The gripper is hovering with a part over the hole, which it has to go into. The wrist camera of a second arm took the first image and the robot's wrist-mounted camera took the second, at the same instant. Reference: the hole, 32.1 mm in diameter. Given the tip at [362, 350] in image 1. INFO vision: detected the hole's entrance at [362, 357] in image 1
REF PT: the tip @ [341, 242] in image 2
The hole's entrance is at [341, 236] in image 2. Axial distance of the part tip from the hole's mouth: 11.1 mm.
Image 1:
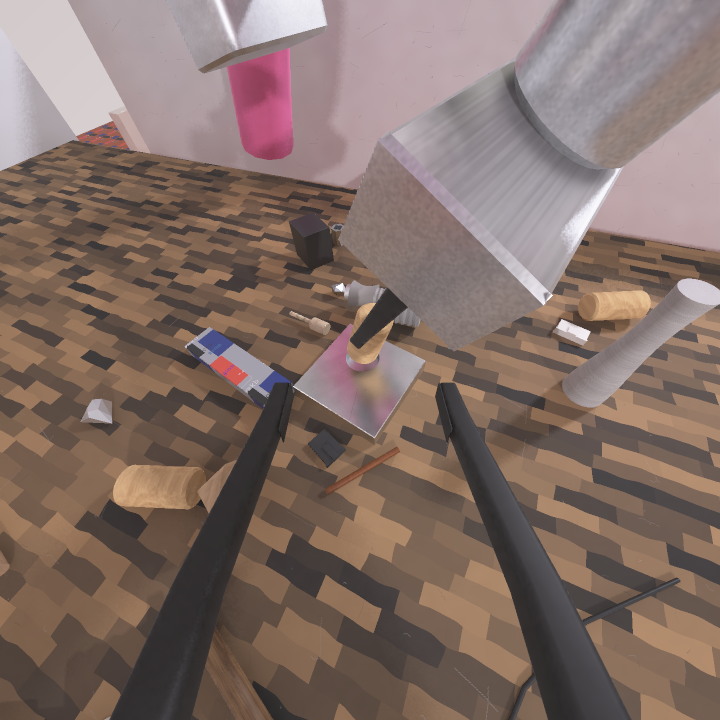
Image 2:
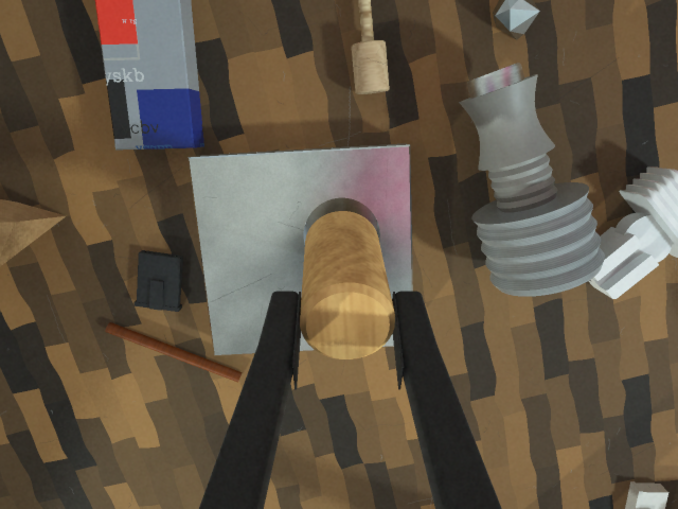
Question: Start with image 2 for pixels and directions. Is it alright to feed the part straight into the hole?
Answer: Not yet. Tilt the part's rear end 14.6° up in the image, pivoting on its tip. Then slide it straight in.
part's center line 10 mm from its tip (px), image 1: [364, 345]
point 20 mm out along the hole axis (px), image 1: [361, 344]
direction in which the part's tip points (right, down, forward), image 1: [-0.18, 0.45, 0.88]
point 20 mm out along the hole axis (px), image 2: [342, 247]
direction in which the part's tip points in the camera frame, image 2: [-0.03, -0.49, 0.87]
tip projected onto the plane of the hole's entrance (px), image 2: [341, 236]
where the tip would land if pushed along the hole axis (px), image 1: [362, 357]
